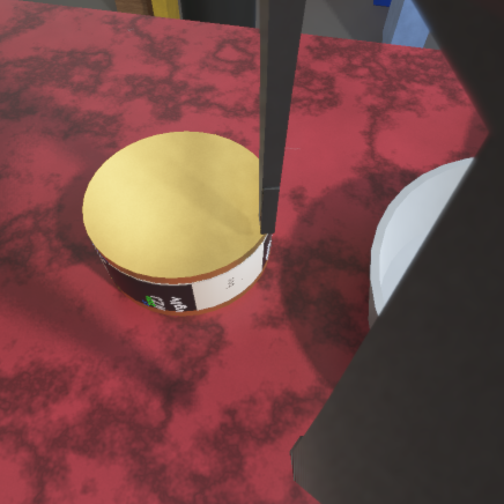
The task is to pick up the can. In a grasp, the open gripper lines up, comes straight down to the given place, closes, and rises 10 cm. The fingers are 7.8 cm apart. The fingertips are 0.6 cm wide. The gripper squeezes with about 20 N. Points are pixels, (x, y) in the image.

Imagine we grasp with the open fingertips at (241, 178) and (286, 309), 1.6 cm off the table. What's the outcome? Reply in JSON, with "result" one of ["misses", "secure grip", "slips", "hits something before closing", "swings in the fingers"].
{"result": "hits something before closing"}
